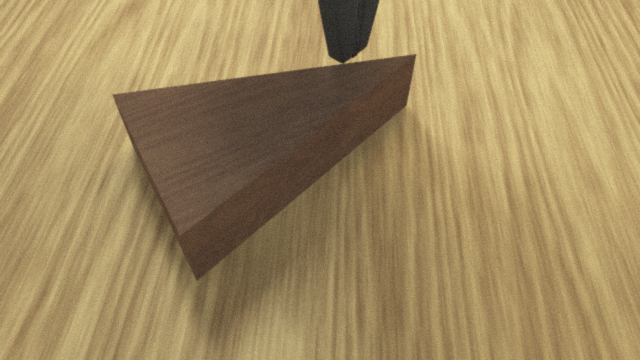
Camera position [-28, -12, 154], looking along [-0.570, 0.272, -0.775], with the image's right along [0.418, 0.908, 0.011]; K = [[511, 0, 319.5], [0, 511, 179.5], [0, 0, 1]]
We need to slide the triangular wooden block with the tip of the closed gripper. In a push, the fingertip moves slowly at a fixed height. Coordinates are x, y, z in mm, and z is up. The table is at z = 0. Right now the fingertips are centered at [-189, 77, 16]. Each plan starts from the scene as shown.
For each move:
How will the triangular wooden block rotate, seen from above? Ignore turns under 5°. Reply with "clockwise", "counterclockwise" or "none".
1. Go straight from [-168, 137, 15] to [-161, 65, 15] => none
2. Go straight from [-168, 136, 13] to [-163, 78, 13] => none
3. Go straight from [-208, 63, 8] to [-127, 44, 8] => clockwise
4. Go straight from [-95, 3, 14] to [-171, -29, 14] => clockwise
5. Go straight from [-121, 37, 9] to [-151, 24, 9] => none
